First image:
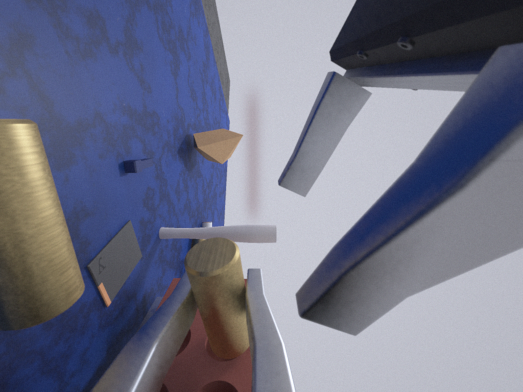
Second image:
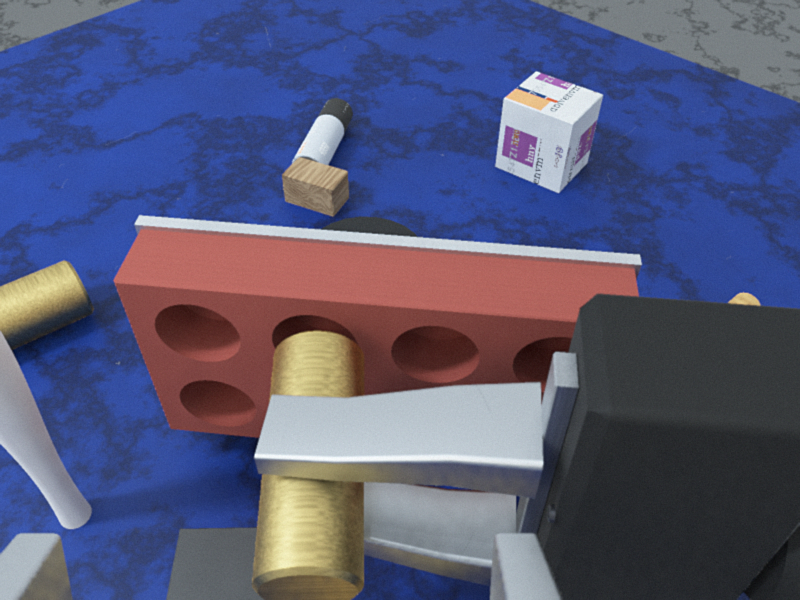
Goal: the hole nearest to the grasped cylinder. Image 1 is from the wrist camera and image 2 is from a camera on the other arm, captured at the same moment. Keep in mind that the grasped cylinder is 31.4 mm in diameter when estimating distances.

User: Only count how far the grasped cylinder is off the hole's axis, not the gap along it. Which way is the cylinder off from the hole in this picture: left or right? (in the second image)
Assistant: right
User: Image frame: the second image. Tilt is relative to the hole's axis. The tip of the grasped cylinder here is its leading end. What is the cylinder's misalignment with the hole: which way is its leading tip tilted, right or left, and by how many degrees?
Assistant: Left, 9 degrees
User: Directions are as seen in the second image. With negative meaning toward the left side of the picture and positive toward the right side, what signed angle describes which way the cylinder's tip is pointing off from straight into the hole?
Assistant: -9°
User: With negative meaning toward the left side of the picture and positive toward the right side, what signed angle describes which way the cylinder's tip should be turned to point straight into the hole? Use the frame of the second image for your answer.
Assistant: +9°
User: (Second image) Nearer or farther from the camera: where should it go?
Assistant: farther
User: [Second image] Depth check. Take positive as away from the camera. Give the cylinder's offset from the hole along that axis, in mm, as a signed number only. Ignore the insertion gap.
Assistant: -5.5
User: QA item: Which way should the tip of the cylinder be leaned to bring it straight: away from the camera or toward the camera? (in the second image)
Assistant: The tip should be leaned 3° away from the camera.
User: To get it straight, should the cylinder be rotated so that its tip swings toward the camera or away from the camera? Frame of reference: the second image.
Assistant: Away from the camera
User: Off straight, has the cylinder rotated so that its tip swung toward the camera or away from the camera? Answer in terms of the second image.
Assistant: Toward the camera
